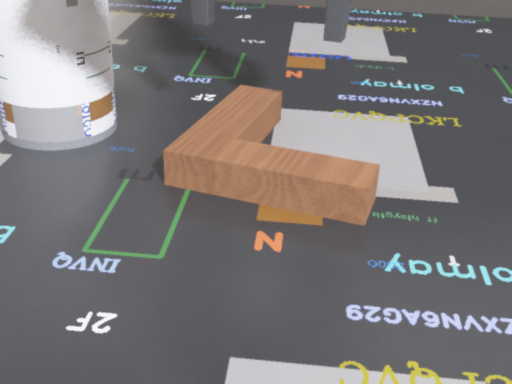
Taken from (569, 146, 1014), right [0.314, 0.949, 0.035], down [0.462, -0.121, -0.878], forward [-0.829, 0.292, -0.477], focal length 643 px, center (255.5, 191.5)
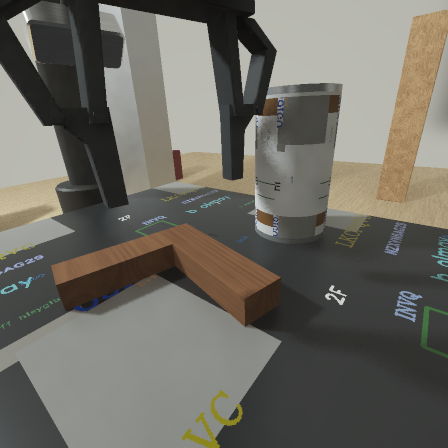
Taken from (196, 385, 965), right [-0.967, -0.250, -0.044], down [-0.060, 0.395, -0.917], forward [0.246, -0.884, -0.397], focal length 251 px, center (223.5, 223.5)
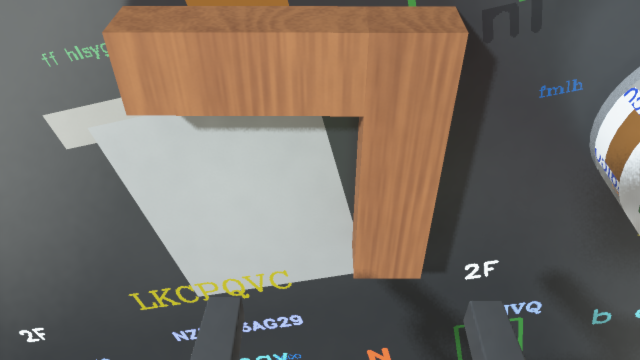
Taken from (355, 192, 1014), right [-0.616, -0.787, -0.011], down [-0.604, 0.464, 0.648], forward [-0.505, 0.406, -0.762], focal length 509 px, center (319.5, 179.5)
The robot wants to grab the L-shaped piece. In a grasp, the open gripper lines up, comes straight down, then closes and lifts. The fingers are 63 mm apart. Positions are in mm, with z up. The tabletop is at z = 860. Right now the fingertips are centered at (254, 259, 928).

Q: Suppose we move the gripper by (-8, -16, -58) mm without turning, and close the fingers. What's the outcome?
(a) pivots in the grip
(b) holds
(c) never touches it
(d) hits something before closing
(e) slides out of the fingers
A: b
